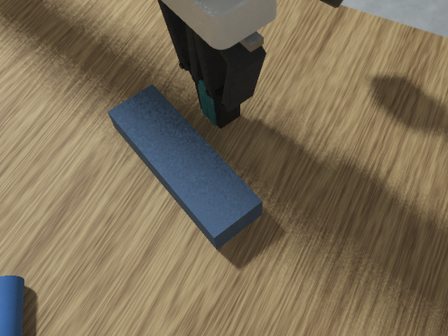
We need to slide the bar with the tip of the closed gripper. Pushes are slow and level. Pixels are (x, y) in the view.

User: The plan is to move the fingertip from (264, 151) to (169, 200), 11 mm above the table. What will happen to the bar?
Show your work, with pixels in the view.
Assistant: In the view, it goes mostly left.
The center of mass is at (182, 161).
The push's line passes below the center of mass.
Pushing left, below the center of mass, turns it clockwise.
Answer: It slides, and turns clockwise by about 45° (seen from above).
